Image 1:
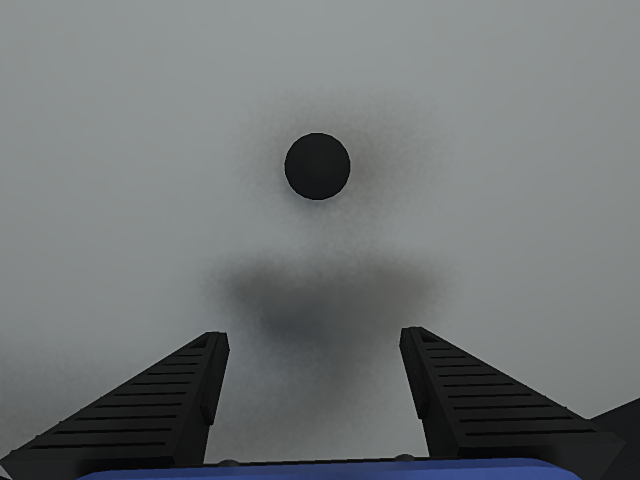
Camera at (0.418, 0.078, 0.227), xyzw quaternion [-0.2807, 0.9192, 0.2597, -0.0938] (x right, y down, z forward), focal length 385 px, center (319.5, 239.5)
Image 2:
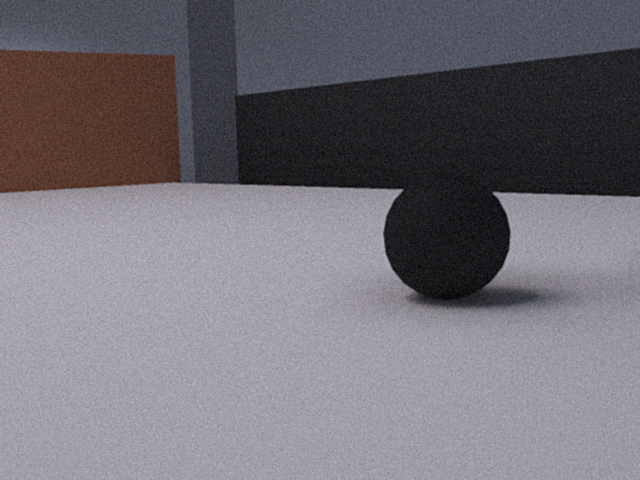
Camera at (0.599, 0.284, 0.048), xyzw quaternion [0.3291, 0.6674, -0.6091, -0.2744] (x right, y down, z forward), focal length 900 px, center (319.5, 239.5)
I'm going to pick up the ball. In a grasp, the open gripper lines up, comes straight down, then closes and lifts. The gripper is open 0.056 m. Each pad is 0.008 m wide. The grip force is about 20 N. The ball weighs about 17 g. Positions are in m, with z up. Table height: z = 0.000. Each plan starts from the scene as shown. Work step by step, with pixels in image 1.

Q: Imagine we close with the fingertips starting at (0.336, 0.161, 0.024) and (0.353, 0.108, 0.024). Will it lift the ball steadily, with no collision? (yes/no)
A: Open fingertips: (344, 222) and (376, 134)
Their height above the table: 0.024 m
Way in: clear.
Between the pads: nothing. They close 0.003 m to the side of it.
Answer: no

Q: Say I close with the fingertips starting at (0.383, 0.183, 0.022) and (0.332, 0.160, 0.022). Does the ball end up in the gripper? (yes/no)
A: Open fingertips: (259, 209) and (350, 222)
Their height above the table: 0.022 m
Way in: clear.
Between the pads: nothing. They close 0.008 m to the side of it.
Answer: no
